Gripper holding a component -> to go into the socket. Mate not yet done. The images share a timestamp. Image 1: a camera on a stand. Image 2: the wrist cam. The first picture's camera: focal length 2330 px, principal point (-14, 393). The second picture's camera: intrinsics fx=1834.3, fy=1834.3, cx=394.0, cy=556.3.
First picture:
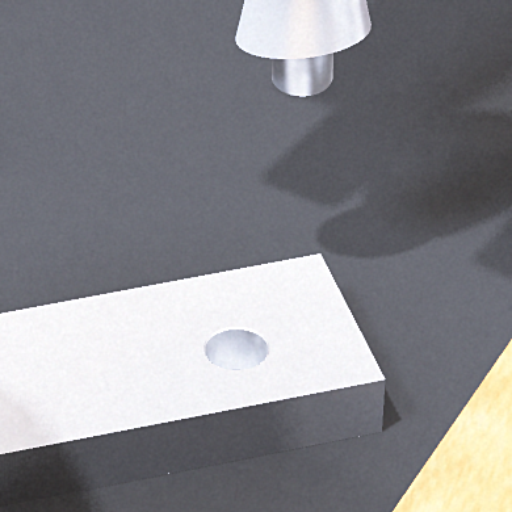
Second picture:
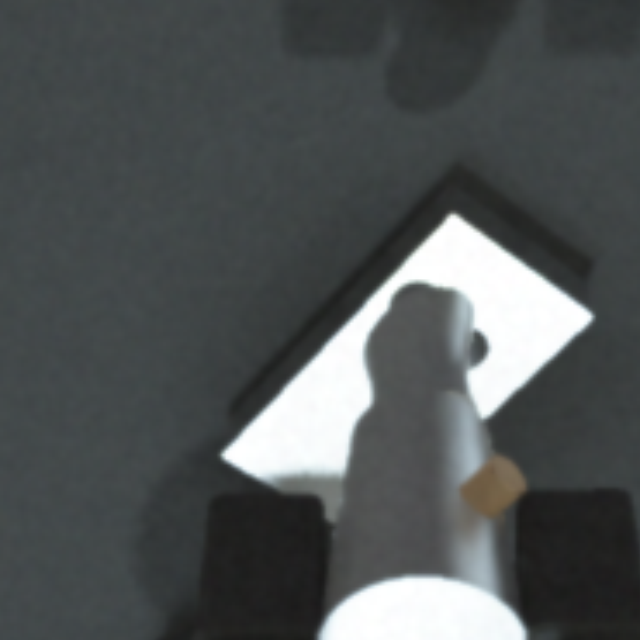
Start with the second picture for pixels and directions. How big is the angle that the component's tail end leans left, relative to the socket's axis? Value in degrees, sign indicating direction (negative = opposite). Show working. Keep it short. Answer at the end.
Tip at (417, 303)
30 mm back along its center line: (420, 495)
If it were straight, that would be at (420, 495)
The difference has a component of 0.0 px left
At about 11.38 px/mm, that's 0.0 / 11.38 = 0.0 mm
Its tail end leans asin(0.0 / 30) = 0° that way
So: 0
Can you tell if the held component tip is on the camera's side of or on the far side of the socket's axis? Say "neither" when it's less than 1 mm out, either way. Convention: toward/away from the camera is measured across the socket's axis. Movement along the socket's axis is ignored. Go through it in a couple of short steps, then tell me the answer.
The second picture: tip at (417, 303), socket at (461, 348)
The first picture: tip at (302, 79), socket at (236, 348)
Let g be the gap along the axis, d the offset away from the second picture's camera, and s the offset to the right in the second picture
s ≈ -4.6 mm
In the second picture it looks -4.6 mm out along the axis: 0.58 g + 0.82 d + 0.02 s = -4.6
In the first picture it looks 27.2 mm out along the axis: 0.75 g - 0.56 d - 0.35 s = 27.2
Solving: g = 19.6 mm, d = -19.4 mm
So: camera's side
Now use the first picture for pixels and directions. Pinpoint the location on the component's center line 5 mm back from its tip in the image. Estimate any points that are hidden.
(303, 38)
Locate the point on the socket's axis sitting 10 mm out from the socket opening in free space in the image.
(237, 271)
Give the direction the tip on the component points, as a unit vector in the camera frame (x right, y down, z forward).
[0.07, 0.74, 0.67]
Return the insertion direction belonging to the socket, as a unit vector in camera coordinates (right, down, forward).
[0.07, 0.74, 0.67]
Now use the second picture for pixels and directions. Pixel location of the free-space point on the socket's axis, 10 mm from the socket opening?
(463, 400)
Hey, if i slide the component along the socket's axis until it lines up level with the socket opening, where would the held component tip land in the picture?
(416, 201)
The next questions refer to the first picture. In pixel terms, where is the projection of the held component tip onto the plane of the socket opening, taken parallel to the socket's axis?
(297, 232)
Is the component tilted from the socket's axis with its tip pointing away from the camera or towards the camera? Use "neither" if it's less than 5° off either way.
neither
